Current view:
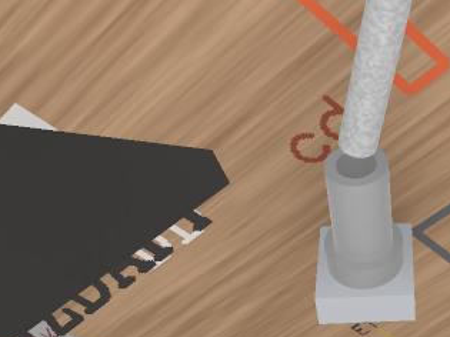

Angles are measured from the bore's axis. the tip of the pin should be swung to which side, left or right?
right
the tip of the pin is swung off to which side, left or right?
left
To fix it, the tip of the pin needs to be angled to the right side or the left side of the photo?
It needs to be angled to the right side.
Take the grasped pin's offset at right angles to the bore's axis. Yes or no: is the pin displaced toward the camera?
Yes
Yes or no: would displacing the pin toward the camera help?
No
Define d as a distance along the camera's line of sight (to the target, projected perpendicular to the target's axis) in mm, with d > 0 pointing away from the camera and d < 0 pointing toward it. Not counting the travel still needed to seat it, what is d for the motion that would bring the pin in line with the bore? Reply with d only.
1.9
